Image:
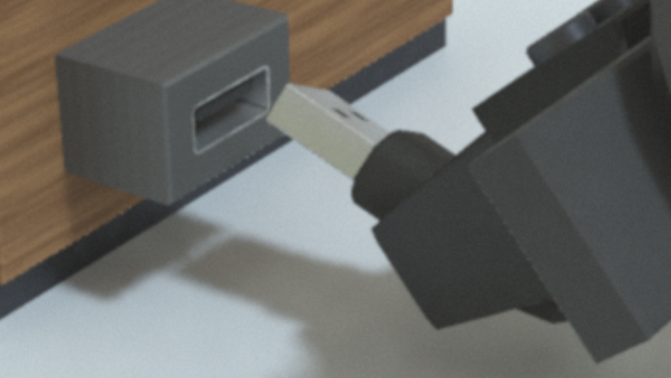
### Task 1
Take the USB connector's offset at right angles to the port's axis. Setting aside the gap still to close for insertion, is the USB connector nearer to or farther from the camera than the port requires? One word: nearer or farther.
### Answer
farther
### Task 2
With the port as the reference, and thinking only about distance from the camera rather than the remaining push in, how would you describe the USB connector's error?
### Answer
Further from the camera than the target
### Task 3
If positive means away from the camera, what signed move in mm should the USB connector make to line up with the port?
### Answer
-3 mm
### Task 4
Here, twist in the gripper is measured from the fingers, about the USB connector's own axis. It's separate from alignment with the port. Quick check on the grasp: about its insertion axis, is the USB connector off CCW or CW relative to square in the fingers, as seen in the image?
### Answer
CW
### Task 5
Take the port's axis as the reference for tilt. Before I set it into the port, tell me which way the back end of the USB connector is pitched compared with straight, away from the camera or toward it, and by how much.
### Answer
Away from the camera by 12°
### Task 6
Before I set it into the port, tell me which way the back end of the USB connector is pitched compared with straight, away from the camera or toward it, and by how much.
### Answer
Away from the camera by 12°
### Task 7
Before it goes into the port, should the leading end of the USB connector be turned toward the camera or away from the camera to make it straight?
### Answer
away
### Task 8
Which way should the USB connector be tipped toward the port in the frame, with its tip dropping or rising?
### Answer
dropping
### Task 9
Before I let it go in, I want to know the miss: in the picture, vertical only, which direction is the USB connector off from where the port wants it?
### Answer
Up
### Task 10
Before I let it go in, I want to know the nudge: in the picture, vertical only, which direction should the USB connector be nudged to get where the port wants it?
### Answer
Down
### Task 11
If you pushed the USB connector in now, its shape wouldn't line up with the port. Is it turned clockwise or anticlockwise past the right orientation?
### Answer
It's turned clockwise past it.
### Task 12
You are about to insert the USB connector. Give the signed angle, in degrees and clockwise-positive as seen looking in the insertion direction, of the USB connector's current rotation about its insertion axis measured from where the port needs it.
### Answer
+29°
